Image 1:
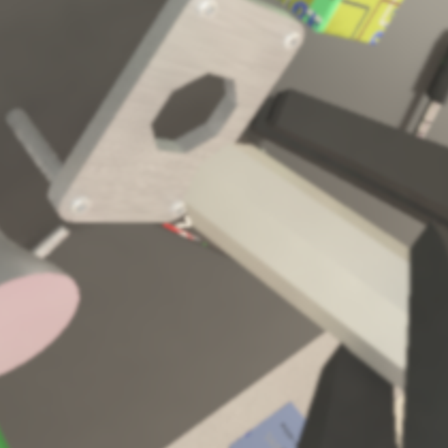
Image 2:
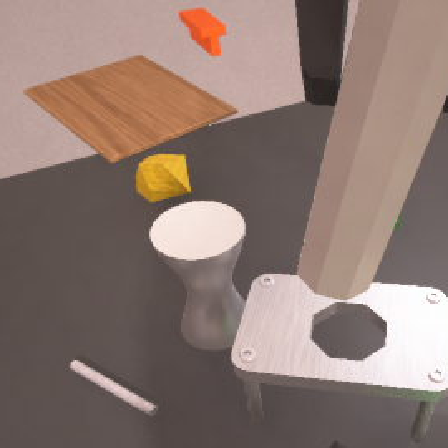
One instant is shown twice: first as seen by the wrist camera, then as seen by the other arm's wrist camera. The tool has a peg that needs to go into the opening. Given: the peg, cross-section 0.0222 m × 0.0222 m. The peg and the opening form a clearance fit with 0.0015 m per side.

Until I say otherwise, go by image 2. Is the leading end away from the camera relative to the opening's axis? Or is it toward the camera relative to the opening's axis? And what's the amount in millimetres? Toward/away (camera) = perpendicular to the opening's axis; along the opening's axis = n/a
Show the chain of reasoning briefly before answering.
Image 2: leading end at (334, 271), opening at (348, 329)
Image 1: leading end at (222, 184), opening at (196, 114)
Let g be the gap along the axis, d the offset away from image 2's camera, and s the offset to the right in image 2
s ≈ -5.9 mm
In image 2 it looks 17.3 mm out along the axis: 0.66 g + 0.75 d + 0.02 s = 17.3
In image 1 it looks 17.1 mm out along the axis: 0.79 g - 0.55 d - 0.27 s = 17.1
Solving: g = 22.2 mm, d = 3.7 mm
=> 3.7 mm away
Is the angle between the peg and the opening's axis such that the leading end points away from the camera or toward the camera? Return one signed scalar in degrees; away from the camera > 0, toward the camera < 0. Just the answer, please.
1
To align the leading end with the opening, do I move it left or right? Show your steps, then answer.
Leading end at (334, 271), opening at (348, 329)
Gap along the axis ≈ 22.2 mm
Pushed straight in, it lands at (331, 320)
Its miss has a component of 17.6 px left
Scale that way ≈ 2.97 px/mm
Offset = 17.6 / 2.97 = 5.9 mm
=> Right
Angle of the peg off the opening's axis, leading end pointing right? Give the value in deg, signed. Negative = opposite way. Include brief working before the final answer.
Leading end at (334, 271)
50 mm back along its center line: (382, 118)
If it were straight, that would be at (342, 110)
The difference has a component of 40.3 px right
At about 4.35 px/mm, that's 40.3 / 4.35 = 9.3 mm
Its rear end leans asin(9.3 / 50) = 11° that way, so its leading end points left
=> -11
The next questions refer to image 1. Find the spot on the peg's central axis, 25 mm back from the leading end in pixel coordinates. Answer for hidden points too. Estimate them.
(294, 236)
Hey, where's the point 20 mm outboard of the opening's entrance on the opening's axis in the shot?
(239, 160)
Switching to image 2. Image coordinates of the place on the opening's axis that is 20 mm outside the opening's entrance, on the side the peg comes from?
(352, 286)
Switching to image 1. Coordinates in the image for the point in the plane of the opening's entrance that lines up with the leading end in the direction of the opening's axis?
(175, 131)
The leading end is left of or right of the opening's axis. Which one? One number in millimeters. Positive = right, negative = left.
-6.9
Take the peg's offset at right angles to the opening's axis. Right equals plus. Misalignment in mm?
-6.9 mm
